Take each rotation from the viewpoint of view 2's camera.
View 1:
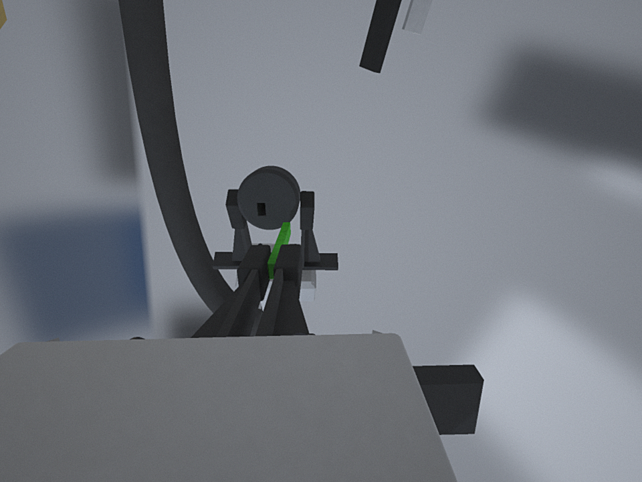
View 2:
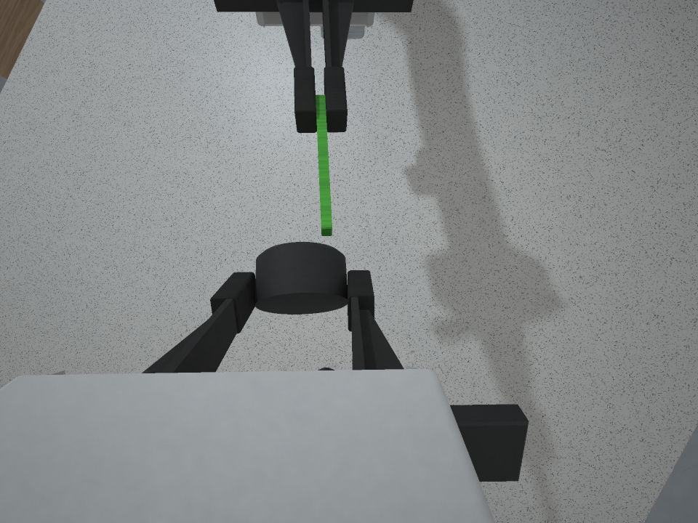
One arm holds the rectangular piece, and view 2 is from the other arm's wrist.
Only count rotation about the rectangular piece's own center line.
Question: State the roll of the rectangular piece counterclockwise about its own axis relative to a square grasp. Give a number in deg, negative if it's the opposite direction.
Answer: 0
